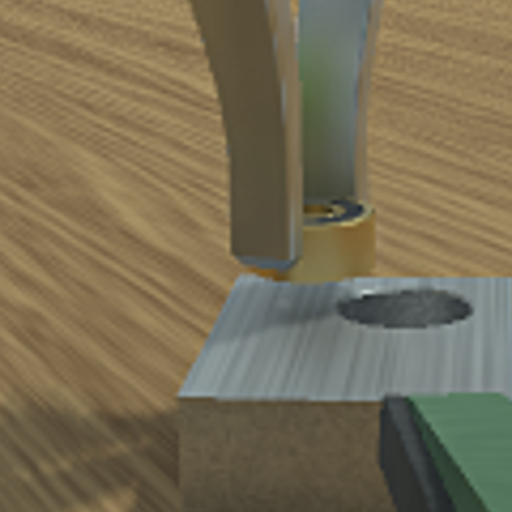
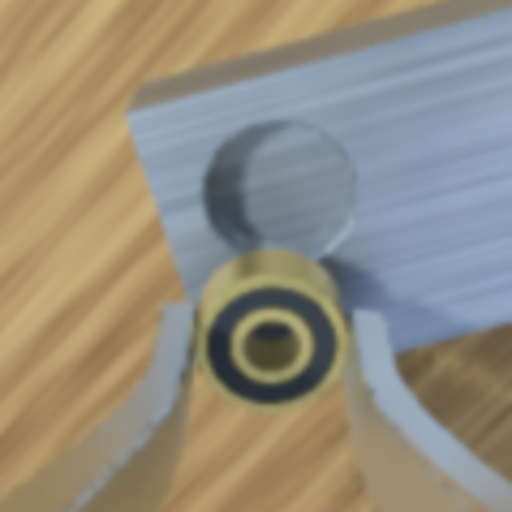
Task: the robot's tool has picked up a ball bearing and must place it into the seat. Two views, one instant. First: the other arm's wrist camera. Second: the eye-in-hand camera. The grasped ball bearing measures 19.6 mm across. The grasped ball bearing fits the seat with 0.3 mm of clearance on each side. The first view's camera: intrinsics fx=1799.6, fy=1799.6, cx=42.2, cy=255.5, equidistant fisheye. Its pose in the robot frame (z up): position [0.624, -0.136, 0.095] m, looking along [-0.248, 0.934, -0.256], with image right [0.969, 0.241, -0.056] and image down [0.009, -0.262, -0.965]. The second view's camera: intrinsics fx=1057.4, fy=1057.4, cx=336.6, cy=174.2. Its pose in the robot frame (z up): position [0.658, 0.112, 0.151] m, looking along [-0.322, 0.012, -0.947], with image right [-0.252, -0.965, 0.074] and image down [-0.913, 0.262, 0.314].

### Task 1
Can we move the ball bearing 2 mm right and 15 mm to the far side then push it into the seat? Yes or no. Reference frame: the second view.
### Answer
No. That move goes the wrong way. Shift the ball bearing 2 mm right and 15 mm to the near side. Then push it straight in.
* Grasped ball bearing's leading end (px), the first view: [311, 265]
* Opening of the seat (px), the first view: [404, 307]
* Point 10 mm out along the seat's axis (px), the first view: [404, 242]
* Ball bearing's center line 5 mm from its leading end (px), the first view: [310, 233]
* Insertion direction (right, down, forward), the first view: [0.06, 0.96, 0.26]
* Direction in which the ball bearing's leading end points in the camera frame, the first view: [0.06, 0.96, 0.26]
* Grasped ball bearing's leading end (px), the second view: [270, 316]
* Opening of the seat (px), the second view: [280, 196]
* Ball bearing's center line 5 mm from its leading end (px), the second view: [271, 333]
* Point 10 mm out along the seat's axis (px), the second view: [282, 222]
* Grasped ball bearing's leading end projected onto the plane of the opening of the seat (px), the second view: [270, 301]
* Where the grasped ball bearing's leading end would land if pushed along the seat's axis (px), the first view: [312, 295]
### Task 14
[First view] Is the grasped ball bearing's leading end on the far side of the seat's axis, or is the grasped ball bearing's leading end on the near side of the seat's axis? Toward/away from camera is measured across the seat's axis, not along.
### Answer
Far side
